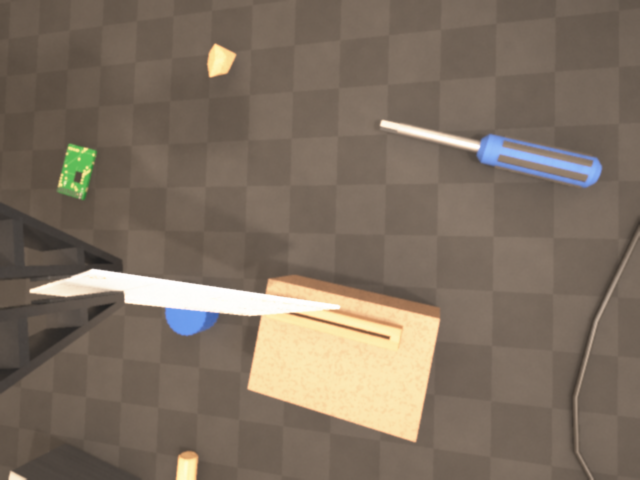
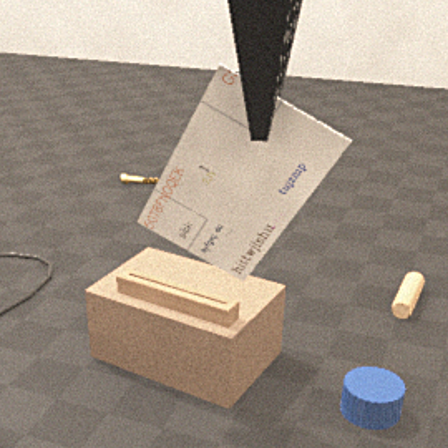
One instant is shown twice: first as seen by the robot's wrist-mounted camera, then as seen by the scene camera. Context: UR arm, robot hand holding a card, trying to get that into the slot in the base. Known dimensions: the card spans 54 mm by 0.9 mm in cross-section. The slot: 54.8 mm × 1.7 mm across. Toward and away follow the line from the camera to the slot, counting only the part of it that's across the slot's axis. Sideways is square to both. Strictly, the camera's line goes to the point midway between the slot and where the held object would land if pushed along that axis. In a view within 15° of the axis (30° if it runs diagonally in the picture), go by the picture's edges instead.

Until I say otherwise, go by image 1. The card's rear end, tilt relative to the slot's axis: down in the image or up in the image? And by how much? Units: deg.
23° up
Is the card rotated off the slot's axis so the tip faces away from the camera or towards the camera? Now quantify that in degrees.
22° towards
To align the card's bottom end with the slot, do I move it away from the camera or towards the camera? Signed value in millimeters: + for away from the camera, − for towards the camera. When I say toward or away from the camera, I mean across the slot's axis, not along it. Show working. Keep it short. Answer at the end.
Image 1: tip at [289, 311], slot at [330, 323]
Image 2: tip at [190, 251], slot at [175, 287]
Let g be the gap along the axis, d the offset away from image 1's camera, and s the offset downward in image 1
s ≈ -12.1 mm
In image 1 it looks 11.2 mm out along the axis: 0.29 g + 0.95 d + 0.1 s = 11.2
In image 2 it looks 15.8 mm out along the axis: 0.87 g + 0.05 d + 0.49 s = 15.8
Solving: g = 24.7 mm, d = 5.5 mm
So: -5.5
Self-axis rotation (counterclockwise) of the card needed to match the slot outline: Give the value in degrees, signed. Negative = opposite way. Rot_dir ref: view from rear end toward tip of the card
-17
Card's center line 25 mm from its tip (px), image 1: [239, 305]
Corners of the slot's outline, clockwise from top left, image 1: [276, 307], [388, 335], [388, 339], [275, 311]
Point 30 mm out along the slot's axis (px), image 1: [311, 335]
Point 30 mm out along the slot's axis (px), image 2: [175, 230]
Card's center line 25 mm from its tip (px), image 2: [214, 215]
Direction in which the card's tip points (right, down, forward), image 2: [-0.37, 0.55, 0.75]
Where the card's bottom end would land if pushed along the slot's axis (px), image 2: [190, 300]
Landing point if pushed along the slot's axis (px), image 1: [307, 304]
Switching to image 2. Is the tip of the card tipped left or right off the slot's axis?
Left
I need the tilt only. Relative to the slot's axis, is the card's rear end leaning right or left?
Right
